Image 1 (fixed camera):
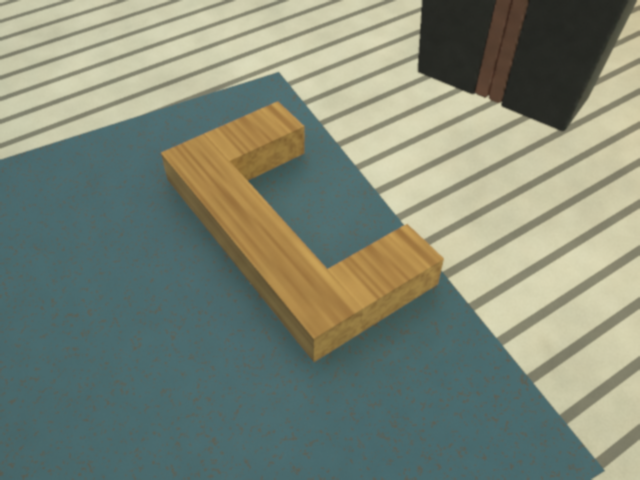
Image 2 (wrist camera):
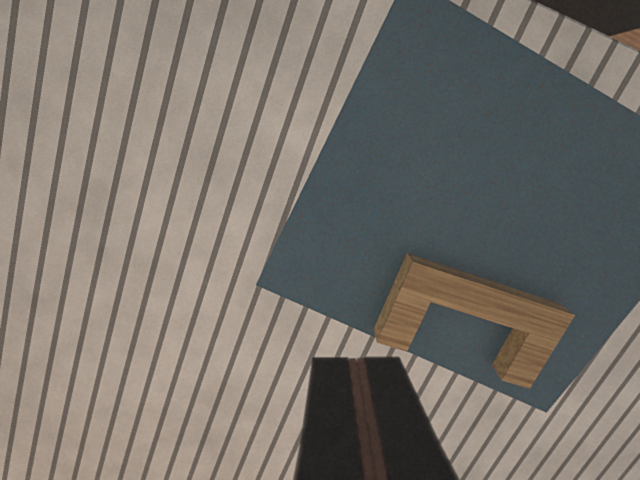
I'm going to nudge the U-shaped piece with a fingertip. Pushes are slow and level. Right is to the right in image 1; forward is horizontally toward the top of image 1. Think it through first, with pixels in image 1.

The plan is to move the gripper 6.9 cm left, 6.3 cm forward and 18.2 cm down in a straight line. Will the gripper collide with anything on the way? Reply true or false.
Path of the gripper's tip: (501, 83) to (211, 350)
Height above the table: 20.2 cm to 2.0 cm
Nothing is in the way.
Answer: false
